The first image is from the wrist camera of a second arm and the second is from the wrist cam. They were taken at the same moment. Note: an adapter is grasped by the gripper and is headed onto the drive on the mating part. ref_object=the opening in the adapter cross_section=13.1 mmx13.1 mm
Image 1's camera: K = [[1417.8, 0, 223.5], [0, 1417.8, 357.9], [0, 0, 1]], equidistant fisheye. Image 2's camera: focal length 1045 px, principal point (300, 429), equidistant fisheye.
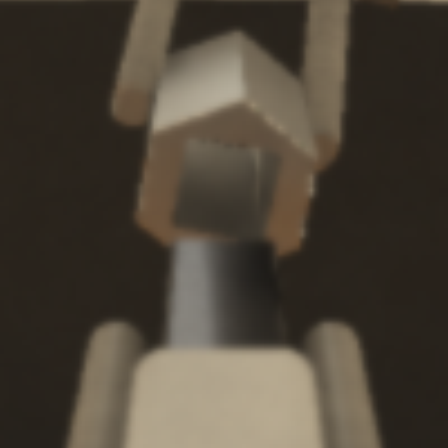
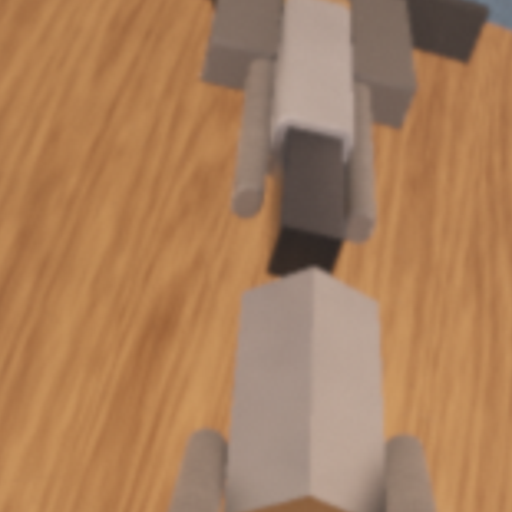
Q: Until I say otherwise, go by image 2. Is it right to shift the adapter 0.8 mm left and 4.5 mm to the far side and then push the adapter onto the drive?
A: No. Turn the adapter 10° clockwise, as seen from its tail end. Then make that move, and slide it straight on.

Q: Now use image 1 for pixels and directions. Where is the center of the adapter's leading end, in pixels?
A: (226, 190)

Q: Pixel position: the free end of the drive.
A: (224, 288)

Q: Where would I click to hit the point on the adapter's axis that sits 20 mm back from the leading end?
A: (225, 149)

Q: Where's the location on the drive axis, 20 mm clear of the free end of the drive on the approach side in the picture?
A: (224, 231)

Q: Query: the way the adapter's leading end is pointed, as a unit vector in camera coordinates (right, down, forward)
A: [0.01, 0.41, -0.91]

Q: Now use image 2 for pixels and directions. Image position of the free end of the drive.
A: (304, 257)

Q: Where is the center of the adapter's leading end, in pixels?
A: (307, 324)

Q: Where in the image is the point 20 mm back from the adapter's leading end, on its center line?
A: (304, 411)

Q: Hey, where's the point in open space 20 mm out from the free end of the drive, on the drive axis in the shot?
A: (302, 328)

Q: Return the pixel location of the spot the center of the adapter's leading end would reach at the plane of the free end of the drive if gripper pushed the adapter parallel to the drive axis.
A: (309, 239)

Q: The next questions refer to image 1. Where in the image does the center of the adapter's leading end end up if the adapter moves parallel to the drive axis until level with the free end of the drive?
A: (226, 253)
